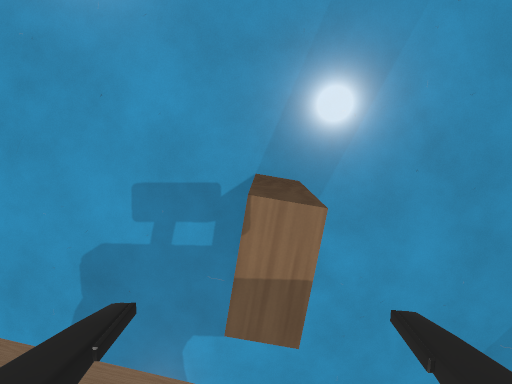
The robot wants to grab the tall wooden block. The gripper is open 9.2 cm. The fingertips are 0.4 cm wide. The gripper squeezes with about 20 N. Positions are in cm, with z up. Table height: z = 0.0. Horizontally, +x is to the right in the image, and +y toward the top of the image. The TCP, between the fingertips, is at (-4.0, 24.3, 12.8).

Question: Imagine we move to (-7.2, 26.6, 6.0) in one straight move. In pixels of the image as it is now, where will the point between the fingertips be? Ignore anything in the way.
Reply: (207, 210)

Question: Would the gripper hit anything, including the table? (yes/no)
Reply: yes
